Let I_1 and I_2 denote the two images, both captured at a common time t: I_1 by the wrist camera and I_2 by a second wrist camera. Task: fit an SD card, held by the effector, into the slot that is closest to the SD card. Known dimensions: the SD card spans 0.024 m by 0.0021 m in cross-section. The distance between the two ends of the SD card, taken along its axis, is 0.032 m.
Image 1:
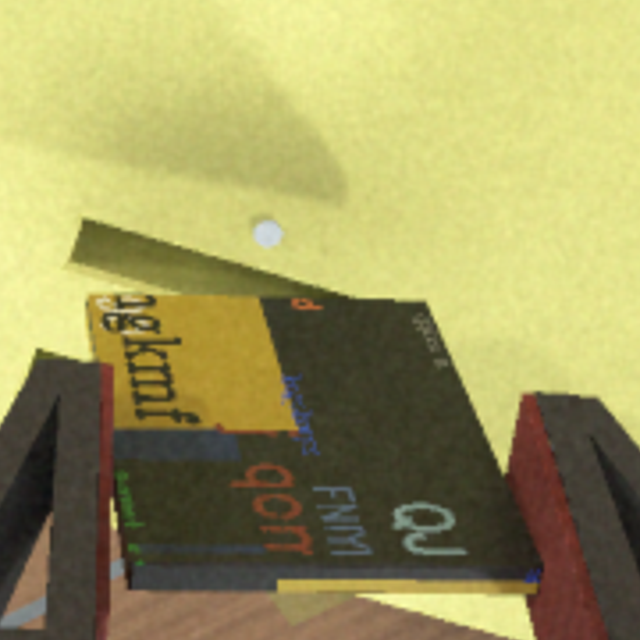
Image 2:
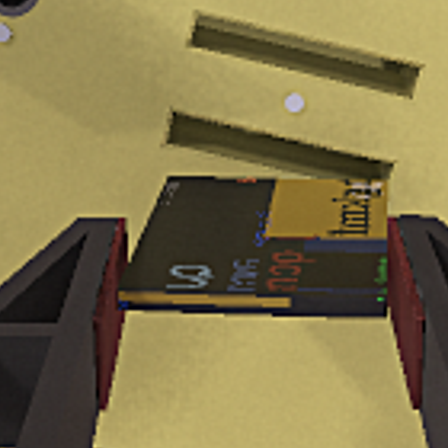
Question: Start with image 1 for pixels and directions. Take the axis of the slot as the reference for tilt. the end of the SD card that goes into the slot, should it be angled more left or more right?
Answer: right

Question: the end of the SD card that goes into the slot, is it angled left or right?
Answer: left

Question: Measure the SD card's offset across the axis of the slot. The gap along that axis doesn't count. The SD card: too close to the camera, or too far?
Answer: Too close

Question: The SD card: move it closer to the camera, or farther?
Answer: Farther

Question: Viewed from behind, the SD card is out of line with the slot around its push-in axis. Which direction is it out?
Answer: Counterclockwise

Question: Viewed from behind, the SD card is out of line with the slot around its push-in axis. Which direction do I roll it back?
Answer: Clockwise

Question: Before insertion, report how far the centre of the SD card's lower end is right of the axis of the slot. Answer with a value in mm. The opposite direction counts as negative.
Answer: 0.8

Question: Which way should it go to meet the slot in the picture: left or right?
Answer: Left
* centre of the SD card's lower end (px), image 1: [255, 308]
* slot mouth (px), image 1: [242, 291]
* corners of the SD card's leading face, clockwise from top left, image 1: [86, 291], [425, 298], [421, 324], [84, 317]
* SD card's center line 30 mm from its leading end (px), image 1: [330, 559]
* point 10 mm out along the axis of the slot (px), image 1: [249, 363]
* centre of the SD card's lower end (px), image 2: [277, 186]
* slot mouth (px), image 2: [280, 155]
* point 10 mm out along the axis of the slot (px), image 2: [282, 182]
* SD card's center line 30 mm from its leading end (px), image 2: [252, 296]
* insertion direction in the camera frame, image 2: [0.01, -0.23, 0.97]
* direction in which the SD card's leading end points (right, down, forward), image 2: [0.10, -0.25, 0.96]
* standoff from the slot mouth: 5.7 mm
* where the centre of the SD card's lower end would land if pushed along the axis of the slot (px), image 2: [276, 171]
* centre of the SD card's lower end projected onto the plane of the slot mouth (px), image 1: [251, 269]

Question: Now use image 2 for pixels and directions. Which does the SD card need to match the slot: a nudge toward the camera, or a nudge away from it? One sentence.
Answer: It needs a nudge toward the camera.

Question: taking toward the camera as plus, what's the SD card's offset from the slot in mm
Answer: -1.9 mm
